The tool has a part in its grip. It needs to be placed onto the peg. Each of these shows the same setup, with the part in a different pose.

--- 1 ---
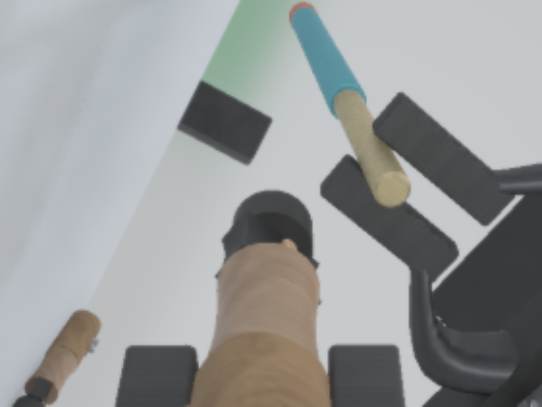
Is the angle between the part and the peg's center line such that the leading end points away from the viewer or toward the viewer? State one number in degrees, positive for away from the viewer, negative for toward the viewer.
2
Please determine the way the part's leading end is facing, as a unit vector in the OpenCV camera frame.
[-0.01, -0.50, 0.87]
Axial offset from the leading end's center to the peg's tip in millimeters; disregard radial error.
4.4 mm

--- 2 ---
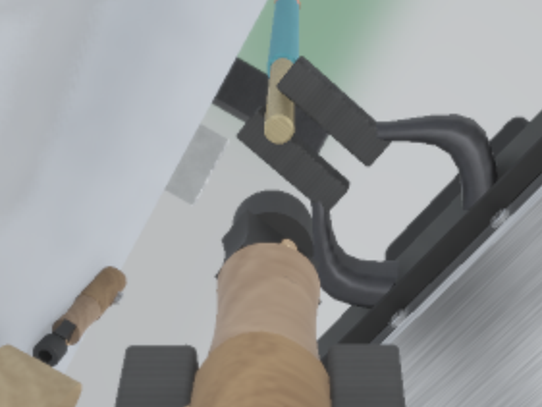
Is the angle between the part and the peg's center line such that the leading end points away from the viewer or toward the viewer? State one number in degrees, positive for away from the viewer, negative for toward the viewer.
0
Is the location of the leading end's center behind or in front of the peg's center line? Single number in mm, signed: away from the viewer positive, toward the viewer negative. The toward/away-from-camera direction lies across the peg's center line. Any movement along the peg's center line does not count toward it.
0.0
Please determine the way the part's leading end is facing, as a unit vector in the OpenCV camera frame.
[-0.01, -0.50, 0.87]
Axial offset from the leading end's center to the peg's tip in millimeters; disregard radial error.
51.8 mm

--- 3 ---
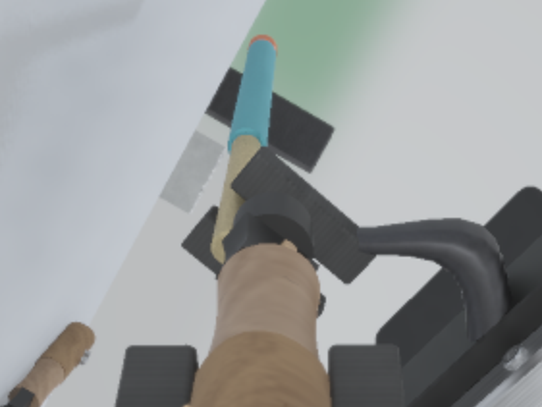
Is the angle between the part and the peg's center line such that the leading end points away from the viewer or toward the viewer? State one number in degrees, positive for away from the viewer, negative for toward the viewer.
0
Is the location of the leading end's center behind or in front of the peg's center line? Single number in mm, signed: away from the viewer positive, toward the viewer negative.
-4.8
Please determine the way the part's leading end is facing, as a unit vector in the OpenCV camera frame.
[-0.01, -0.49, 0.87]
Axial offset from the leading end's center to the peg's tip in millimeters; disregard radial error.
0.2 mm

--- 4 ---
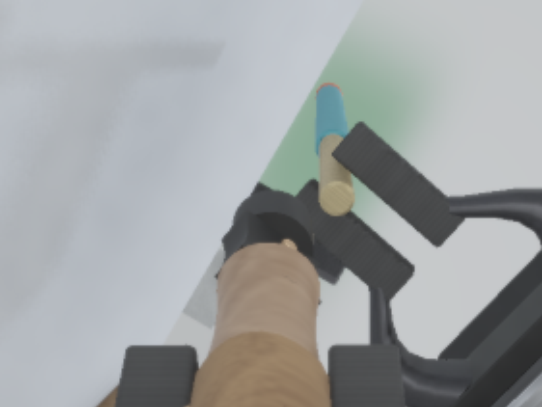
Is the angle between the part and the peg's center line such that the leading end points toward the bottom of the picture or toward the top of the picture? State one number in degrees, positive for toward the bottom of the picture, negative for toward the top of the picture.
-8
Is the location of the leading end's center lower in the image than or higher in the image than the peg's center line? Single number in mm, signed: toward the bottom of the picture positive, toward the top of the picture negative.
0.3
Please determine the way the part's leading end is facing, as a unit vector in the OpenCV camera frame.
[-0.01, -0.50, 0.87]
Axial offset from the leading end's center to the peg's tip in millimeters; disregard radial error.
Can't tell exactly from nearly end-on: probably 4 to 21 mm. A look from the side would help.

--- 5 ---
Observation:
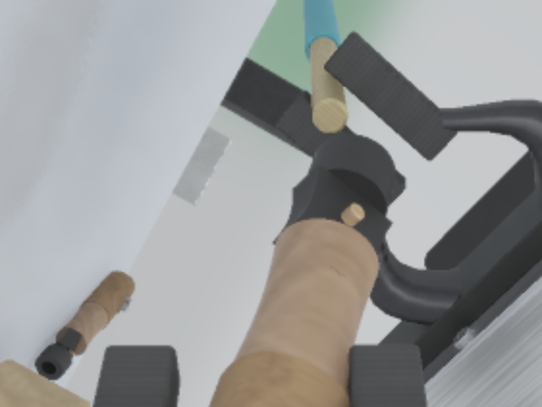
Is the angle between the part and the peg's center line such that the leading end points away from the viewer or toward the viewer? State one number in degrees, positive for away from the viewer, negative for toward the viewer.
-14
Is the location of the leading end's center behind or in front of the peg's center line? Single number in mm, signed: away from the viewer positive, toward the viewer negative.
0.7
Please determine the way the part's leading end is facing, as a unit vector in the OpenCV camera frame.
[0.22, -0.70, 0.68]
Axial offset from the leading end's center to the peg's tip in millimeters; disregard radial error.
26.8 mm

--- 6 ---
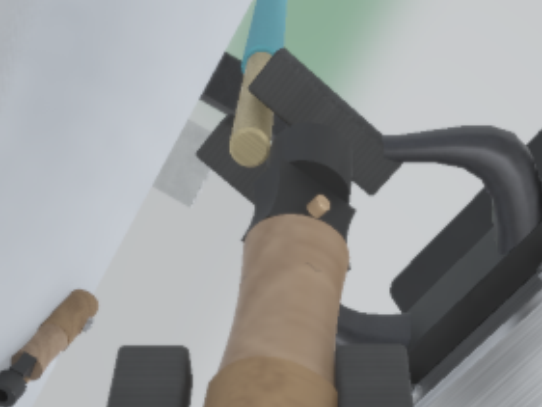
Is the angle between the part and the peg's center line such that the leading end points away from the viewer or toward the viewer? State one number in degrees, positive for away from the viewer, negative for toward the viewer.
-18
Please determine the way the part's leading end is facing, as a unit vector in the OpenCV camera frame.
[0.10, -0.74, 0.67]
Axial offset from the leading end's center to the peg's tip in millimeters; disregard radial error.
2.7 mm

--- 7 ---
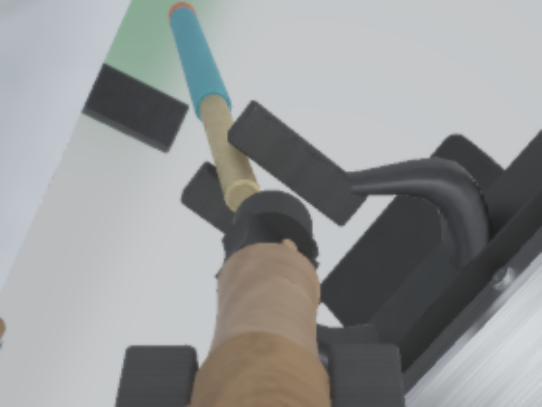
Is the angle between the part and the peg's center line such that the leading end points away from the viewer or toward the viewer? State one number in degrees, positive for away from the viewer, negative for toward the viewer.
4
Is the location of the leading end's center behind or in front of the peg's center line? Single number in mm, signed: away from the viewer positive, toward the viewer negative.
1.0
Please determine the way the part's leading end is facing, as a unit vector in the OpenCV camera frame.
[-0.01, -0.50, 0.87]
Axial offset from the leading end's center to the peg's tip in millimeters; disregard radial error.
12.6 mm

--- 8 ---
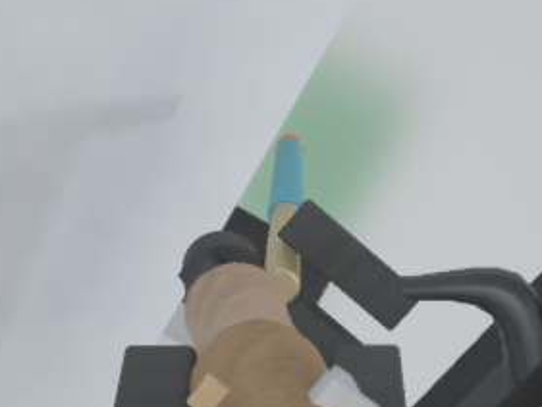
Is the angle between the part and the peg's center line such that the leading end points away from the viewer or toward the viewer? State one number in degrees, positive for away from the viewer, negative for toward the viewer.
2
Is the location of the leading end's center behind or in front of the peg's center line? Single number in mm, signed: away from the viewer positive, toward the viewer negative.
-2.8
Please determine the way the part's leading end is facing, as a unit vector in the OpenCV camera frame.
[-0.18, -0.34, 0.92]
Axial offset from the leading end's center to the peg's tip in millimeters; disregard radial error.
3.9 mm
